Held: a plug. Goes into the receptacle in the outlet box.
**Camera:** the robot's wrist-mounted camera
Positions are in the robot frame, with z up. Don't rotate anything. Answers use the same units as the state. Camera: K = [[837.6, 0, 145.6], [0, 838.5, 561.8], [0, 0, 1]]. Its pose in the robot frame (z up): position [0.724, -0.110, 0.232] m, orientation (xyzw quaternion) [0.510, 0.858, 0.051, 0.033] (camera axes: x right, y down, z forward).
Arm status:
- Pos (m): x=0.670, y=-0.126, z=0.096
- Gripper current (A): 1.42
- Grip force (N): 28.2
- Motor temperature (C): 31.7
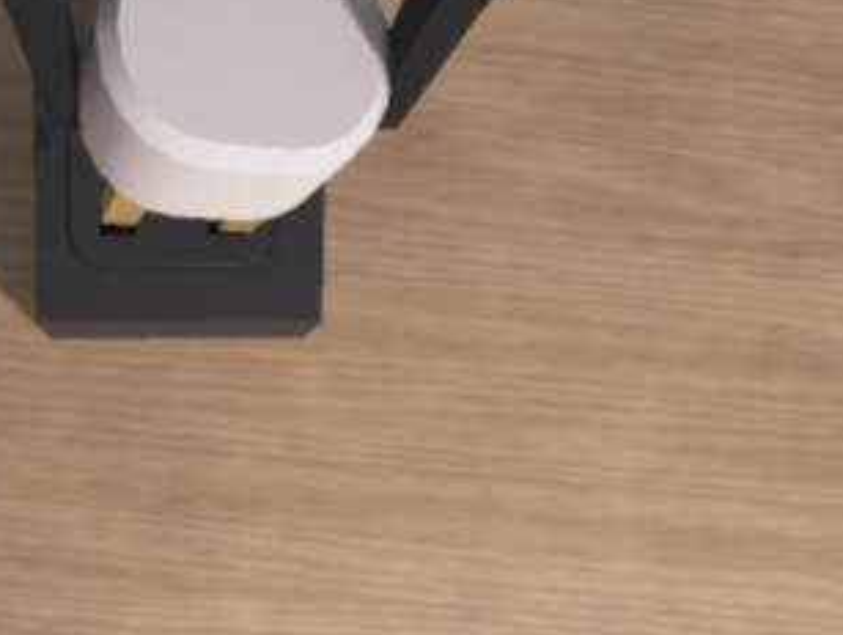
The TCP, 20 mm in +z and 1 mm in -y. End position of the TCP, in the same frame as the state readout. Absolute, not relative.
x=0.670, y=-0.127, z=0.116
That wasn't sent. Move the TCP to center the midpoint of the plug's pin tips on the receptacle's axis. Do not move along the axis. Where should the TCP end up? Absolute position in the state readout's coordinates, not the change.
x=0.667, y=-0.128, z=0.096
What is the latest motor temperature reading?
31.7 C
